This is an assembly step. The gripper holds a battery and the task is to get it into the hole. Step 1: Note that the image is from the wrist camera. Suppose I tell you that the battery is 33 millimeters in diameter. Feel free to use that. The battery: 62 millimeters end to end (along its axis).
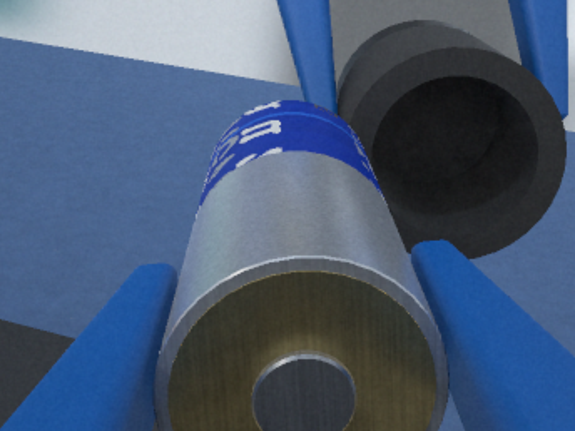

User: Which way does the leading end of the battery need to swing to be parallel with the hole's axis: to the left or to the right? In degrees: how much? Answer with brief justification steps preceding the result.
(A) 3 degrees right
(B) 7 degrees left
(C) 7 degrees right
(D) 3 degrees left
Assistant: Leading end at (289,176)
50 mm back along its center line: (299,331)
If it were straight, that would be at (278,330)
The difference has a component of 19.3 px to the right
At about 7.79 px/mm, that's 19.3 / 7.79 = 2.5 mm
Its back end leans asin(2.5 / 50) = 3° that way, so its leading end points to the left
Answer: A
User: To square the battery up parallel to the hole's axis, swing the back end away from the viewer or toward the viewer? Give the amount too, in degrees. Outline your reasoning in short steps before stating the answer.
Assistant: Leading end at (289,176)
50 mm back along its center line: (299,331)
If it were straight, that would be at (278,330)
The difference has a component of 6.5 px away from the viewer
At about 7.14 px/mm, that's 6.5 / 7.14 = 0.9 mm
Its back end leans asin(0.9 / 50) = 1° that way, so its leading end points toward the viewer
Answer: toward, 1 degree
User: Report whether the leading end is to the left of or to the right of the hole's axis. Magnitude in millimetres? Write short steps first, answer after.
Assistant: Leading end at (289,176), hole at (455,157)
Gap along the axis ≈ 3.1 mm
Pushed straight in, it lands at (289,170)
Its miss has a component of 162.8 px to the left
Scale that way ≈ 4.71 px/mm
Offset = 162.8 / 4.71 = 34.6 mm
Answer: left, 34.6 mm
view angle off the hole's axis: 25 degrees
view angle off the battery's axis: 23 degrees
